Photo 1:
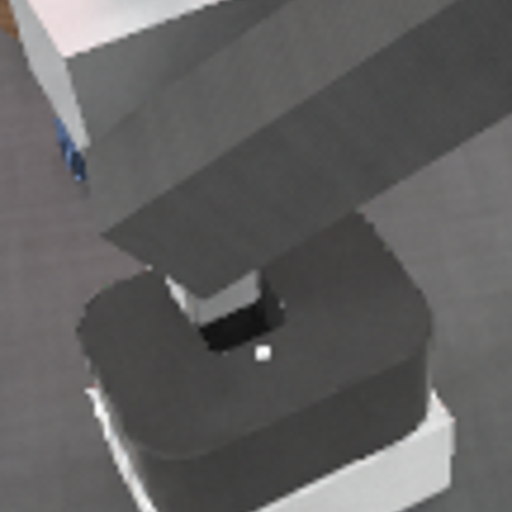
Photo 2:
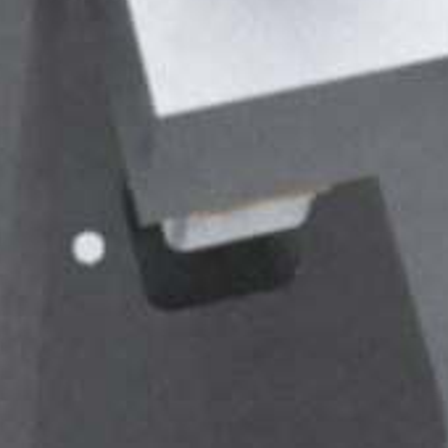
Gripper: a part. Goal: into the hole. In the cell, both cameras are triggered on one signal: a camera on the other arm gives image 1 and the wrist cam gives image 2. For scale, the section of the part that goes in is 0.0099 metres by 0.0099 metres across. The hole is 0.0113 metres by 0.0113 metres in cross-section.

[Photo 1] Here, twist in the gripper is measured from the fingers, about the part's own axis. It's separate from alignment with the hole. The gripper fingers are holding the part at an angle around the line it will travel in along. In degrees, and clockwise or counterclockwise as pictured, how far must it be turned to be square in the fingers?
14 degrees, clockwise
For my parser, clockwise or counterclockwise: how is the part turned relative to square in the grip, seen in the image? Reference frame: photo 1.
counterclockwise
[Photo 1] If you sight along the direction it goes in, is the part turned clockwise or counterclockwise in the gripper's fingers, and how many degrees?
Counterclockwise, 14 degrees
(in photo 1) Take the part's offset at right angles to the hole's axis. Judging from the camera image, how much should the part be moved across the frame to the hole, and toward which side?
2 mm toward the right
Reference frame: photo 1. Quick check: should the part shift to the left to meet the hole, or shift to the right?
It should shift to the right.
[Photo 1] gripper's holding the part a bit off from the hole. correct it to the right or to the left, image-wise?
to the right
